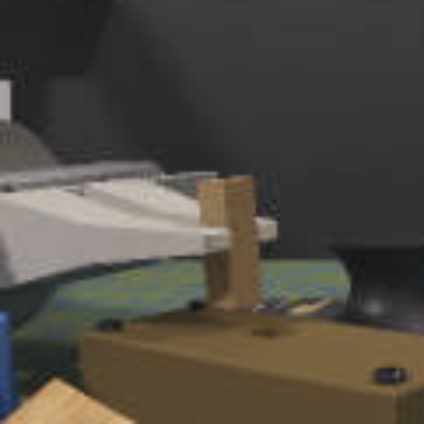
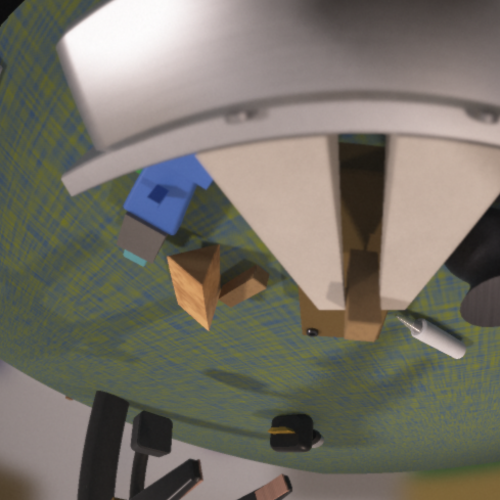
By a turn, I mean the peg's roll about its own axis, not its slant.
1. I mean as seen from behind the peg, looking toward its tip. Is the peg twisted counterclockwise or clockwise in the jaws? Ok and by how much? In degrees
Clockwise, 10 degrees

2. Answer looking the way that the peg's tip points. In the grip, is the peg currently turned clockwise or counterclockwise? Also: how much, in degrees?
Clockwise, 10 degrees

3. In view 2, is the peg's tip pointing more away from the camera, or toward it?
Away

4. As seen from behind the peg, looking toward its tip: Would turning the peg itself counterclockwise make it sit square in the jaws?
Yes
